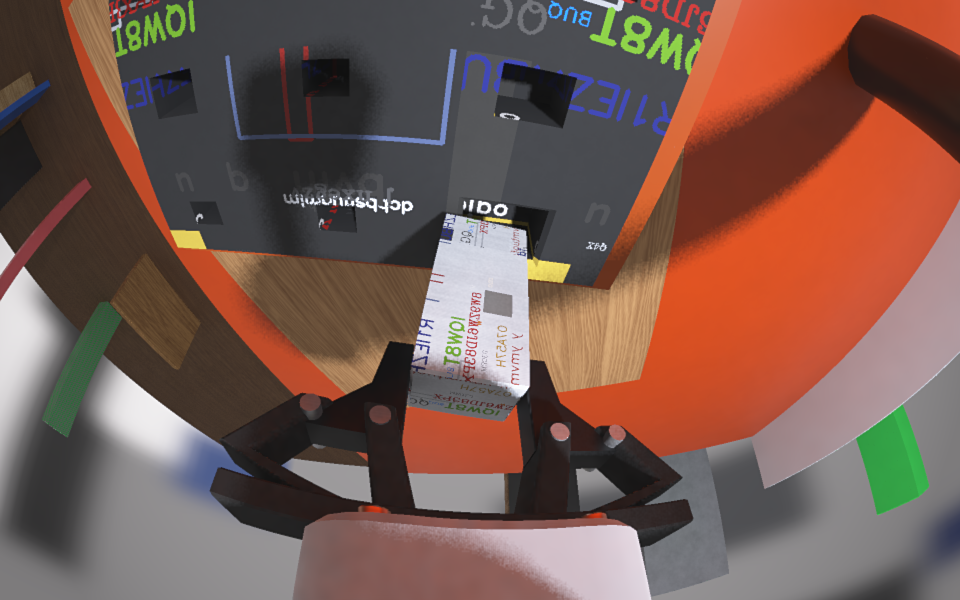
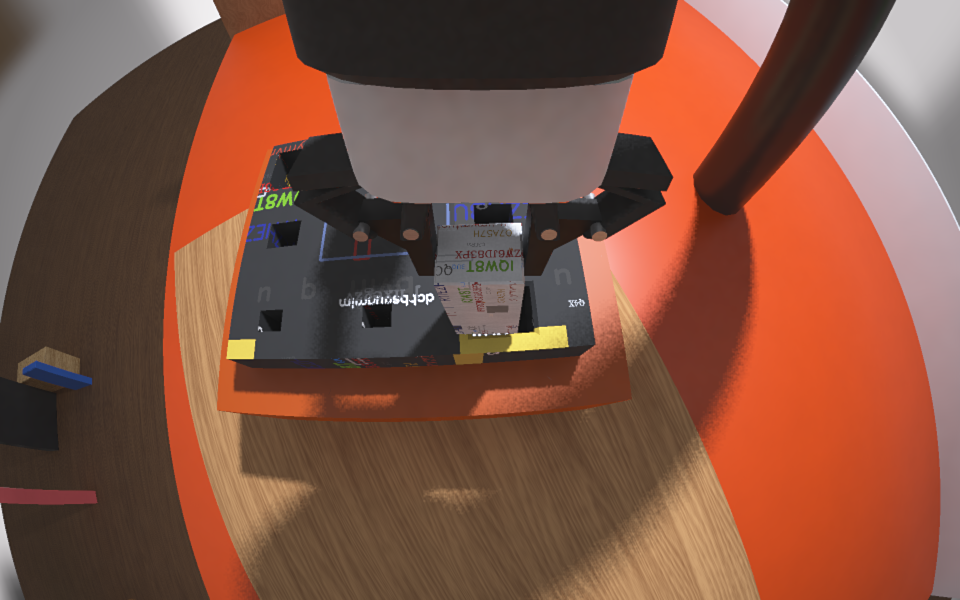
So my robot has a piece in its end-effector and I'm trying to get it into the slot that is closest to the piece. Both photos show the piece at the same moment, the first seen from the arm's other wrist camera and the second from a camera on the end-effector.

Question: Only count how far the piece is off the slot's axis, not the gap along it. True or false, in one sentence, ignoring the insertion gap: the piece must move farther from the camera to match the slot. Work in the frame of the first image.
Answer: False, it must not move farther from the camera.
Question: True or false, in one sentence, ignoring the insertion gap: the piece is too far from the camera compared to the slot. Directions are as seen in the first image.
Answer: True, it is too far from the camera.
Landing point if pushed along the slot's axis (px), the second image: (486, 314)
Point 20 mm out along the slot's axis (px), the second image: (505, 294)
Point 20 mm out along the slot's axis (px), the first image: (504, 272)
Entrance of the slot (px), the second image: (501, 309)
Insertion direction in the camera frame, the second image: [-0.01, 0.34, 0.94]
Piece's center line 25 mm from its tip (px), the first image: (474, 294)
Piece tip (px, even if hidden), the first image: (480, 244)
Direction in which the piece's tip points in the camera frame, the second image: [0.06, 0.34, 0.94]
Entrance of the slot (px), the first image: (501, 234)
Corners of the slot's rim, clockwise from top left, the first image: (464, 202), (549, 214), (533, 263), (456, 254)
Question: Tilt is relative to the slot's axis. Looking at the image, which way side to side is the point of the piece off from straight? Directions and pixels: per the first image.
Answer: Right
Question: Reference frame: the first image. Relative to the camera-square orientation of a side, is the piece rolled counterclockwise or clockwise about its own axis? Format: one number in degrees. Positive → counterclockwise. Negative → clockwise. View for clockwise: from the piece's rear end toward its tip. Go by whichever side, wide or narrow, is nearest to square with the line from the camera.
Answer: -7
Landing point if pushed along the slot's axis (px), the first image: (480, 237)
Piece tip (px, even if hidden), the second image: (486, 311)
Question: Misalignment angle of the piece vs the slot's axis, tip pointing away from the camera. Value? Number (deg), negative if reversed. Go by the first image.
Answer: 1
